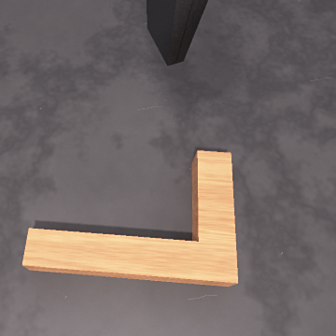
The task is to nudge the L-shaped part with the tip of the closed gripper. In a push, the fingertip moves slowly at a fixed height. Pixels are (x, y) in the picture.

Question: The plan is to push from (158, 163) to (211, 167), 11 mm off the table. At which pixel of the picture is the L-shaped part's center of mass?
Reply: (157, 237)

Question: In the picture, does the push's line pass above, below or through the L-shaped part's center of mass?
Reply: Above it

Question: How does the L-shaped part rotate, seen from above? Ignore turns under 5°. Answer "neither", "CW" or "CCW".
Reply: CW
